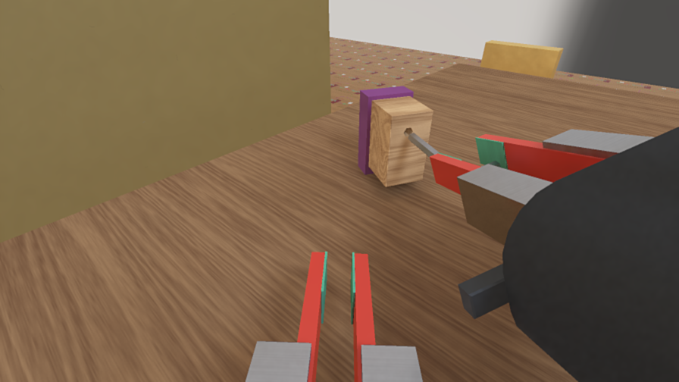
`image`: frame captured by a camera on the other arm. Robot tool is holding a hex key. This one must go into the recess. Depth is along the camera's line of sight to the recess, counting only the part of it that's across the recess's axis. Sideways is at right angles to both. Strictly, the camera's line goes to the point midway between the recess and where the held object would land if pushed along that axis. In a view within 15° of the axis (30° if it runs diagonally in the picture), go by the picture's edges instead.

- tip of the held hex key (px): (411, 136)
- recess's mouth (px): (408, 132)
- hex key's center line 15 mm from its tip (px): (422, 145)
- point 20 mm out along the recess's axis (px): (423, 144)
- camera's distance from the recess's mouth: 23.4 cm
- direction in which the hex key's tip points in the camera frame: [-0.32, -0.52, 0.79]
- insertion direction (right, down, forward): [-0.32, -0.52, 0.79]
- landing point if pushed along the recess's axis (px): (408, 134)
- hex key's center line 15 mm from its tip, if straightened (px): (422, 145)
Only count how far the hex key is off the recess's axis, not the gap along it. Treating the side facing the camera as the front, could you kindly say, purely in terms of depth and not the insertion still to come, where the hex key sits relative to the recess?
Behind it
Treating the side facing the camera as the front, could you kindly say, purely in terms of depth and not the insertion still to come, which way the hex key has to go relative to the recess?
Toward the front
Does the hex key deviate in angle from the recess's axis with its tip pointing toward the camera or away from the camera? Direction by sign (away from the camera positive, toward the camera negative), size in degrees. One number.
0
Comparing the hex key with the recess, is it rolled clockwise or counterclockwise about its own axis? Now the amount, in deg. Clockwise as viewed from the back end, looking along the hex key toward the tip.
Can't tell exactly from this view: probably between 6° counterclockwise and 37° counterclockwise. I'd look again from closer, or from another side.
